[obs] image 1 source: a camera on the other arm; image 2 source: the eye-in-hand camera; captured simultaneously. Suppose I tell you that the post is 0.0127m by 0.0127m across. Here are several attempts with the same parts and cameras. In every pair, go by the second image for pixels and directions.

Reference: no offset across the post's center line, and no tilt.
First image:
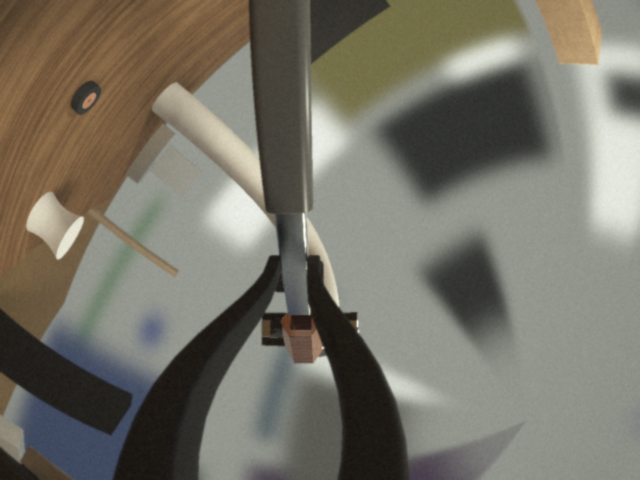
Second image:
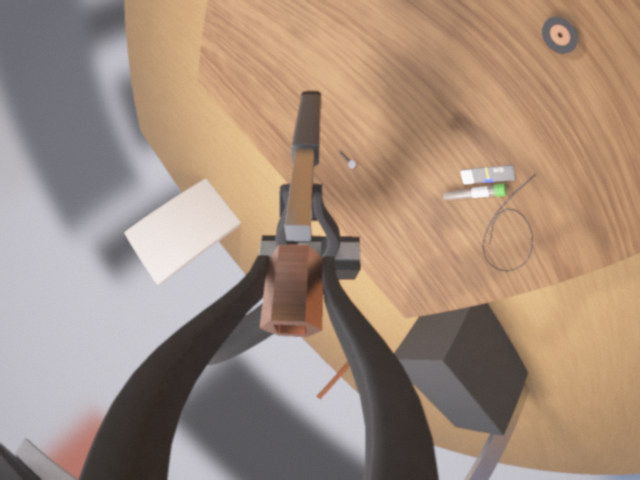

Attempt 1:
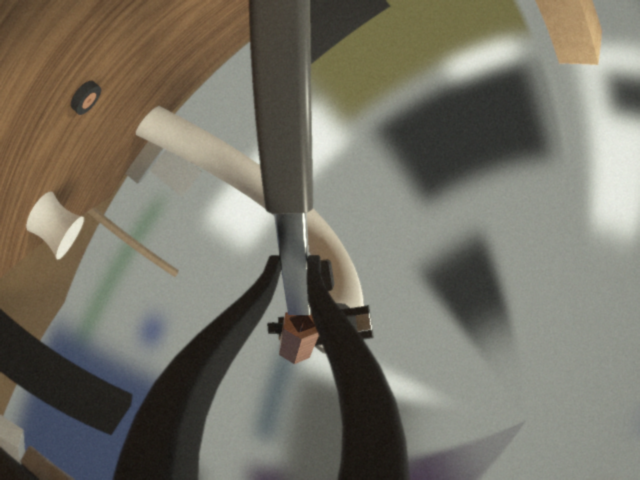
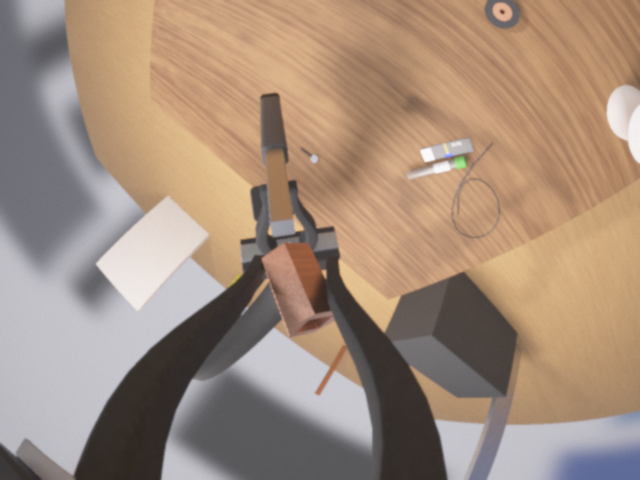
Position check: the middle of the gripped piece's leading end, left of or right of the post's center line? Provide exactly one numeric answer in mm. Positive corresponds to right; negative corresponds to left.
-0.2

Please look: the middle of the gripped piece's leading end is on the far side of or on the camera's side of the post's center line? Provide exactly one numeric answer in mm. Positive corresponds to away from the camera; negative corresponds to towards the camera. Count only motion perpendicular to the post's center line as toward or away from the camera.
-4.5

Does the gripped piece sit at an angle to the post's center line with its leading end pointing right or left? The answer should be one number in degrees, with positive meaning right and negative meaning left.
-12
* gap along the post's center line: 21.7 mm

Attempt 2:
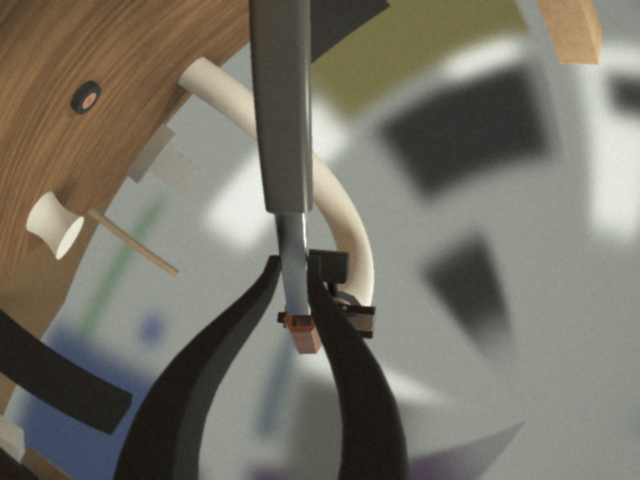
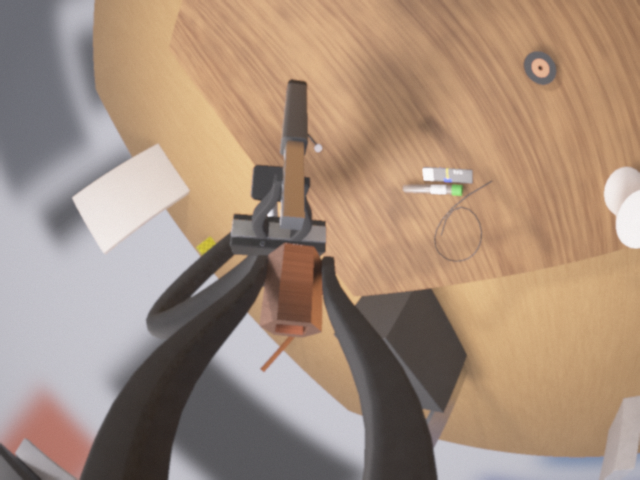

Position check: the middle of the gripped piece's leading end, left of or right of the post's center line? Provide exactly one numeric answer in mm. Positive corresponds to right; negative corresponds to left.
2.4

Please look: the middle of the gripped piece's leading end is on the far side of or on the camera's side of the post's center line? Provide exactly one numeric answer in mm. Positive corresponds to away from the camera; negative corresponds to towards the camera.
-12.2

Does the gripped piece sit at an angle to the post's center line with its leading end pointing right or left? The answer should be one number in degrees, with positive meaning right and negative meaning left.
4
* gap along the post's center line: 27.8 mm

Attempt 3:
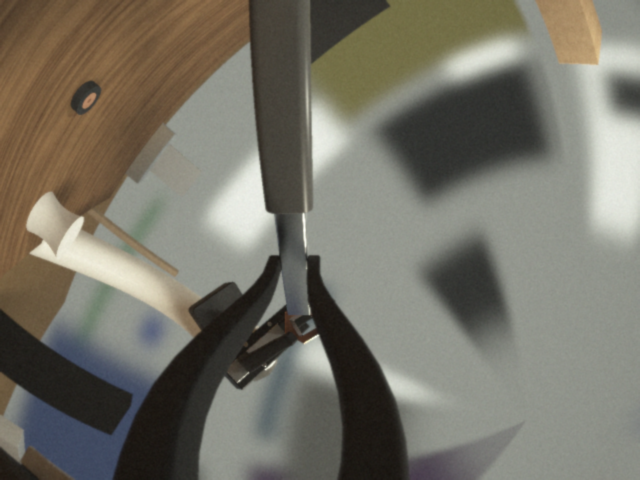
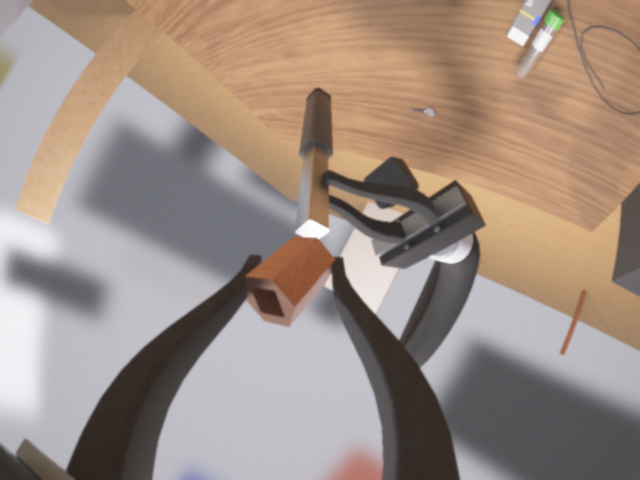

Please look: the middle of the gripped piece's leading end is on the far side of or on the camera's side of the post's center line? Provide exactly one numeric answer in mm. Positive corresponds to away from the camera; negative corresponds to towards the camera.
1.8

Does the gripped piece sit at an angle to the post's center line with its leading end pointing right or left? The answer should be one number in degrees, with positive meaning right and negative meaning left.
27
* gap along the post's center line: 14.7 mm

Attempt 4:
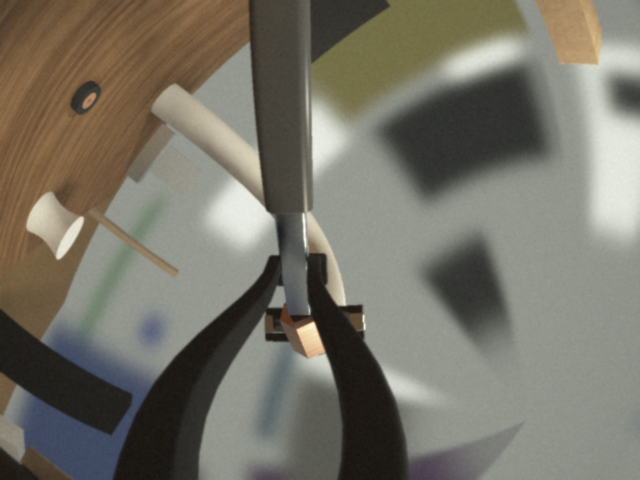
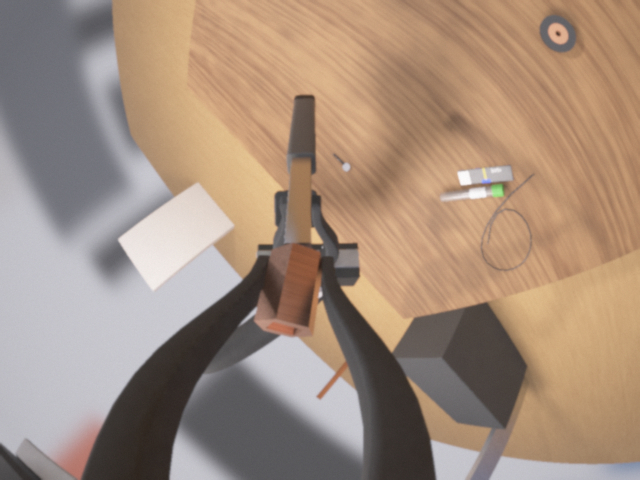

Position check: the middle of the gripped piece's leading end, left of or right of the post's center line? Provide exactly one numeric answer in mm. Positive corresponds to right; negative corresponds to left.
0.0

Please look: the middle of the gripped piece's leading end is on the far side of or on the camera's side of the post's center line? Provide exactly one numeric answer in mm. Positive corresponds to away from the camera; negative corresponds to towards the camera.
0.0

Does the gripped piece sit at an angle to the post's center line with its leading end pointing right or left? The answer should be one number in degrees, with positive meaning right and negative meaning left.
8
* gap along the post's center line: 4.4 mm

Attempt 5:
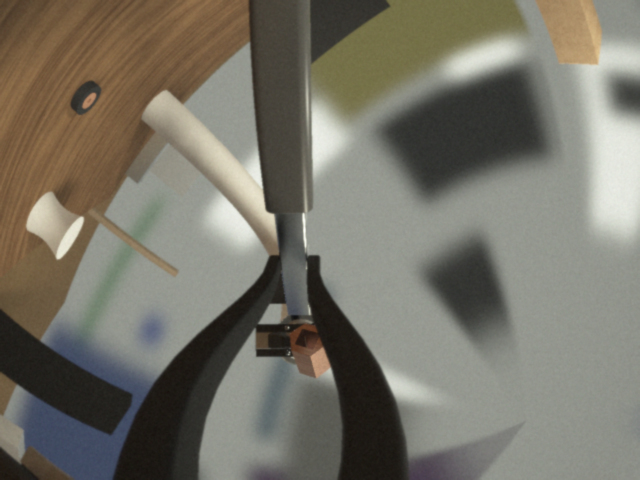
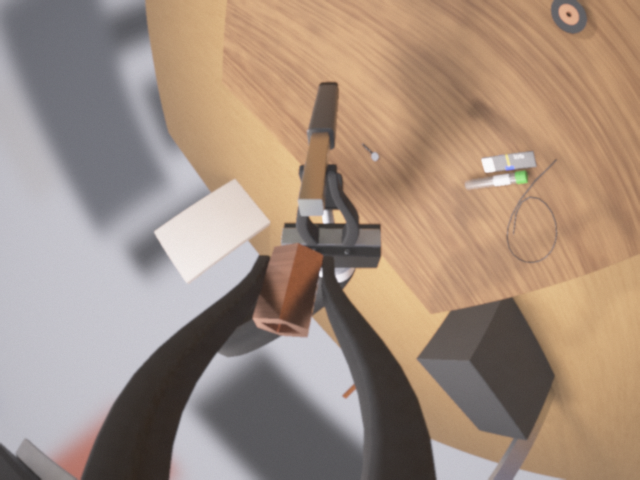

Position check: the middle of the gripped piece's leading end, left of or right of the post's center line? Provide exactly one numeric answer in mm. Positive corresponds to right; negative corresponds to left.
-2.4

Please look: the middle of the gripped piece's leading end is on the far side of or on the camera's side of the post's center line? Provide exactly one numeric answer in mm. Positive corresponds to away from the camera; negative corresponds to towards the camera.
4.7

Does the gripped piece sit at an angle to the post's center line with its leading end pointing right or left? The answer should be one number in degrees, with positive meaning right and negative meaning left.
5
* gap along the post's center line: 28.5 mm
